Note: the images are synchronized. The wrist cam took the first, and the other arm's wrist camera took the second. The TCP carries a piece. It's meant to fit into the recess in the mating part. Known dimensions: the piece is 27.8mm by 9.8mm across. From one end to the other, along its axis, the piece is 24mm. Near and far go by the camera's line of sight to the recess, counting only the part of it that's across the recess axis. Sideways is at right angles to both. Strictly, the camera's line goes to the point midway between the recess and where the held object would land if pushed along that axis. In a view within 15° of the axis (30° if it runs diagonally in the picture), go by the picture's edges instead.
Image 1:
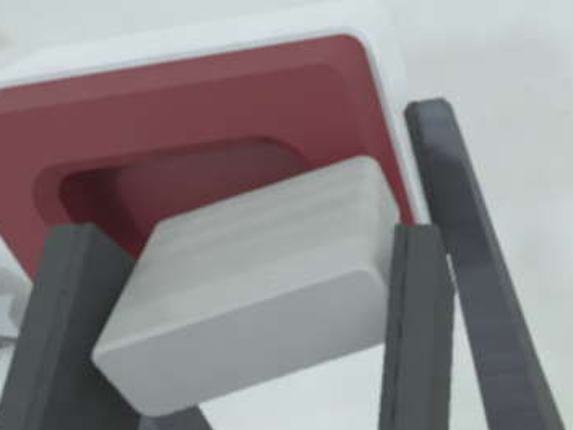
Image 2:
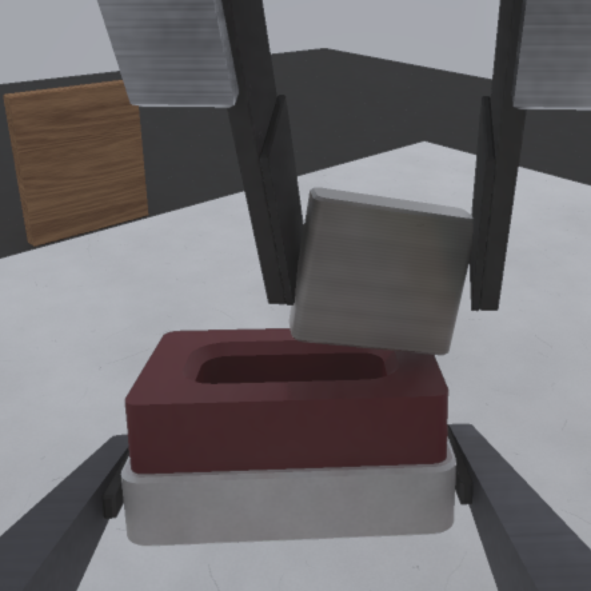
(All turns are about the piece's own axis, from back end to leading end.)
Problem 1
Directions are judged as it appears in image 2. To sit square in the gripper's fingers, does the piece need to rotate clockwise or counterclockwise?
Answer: clockwise
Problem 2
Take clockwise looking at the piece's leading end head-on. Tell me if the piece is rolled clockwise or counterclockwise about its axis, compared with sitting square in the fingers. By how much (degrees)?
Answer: clockwise, 15°
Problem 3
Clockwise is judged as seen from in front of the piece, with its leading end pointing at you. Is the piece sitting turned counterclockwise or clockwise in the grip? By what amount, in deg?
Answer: clockwise, 15°
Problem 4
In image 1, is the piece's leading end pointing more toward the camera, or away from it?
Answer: away
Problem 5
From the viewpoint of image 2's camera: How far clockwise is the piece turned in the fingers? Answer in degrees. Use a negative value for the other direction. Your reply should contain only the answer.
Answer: -15
